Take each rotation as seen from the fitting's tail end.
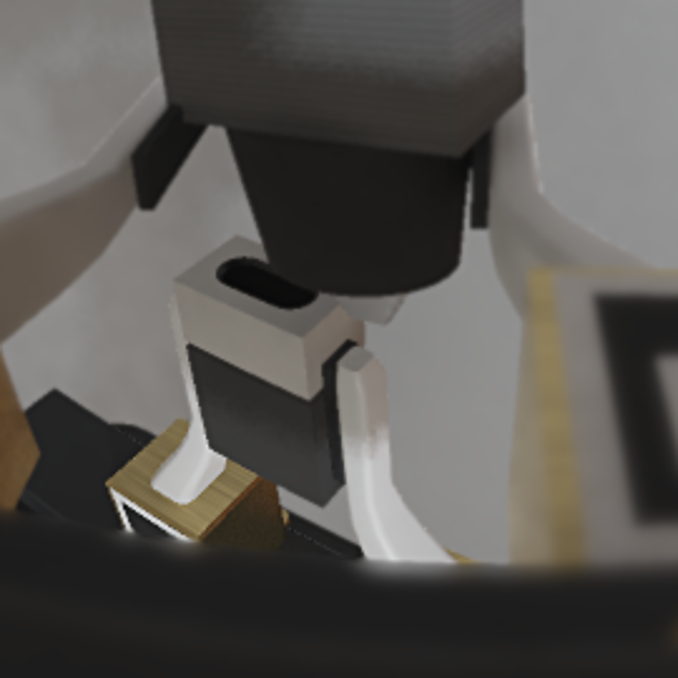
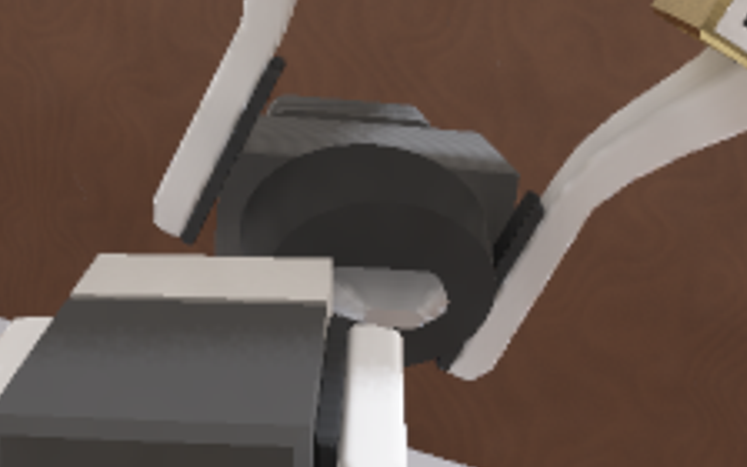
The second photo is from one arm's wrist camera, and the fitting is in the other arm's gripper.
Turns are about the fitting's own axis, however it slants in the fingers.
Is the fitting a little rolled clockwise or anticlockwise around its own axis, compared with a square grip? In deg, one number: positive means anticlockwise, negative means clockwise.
-22

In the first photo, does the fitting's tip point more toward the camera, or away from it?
Away
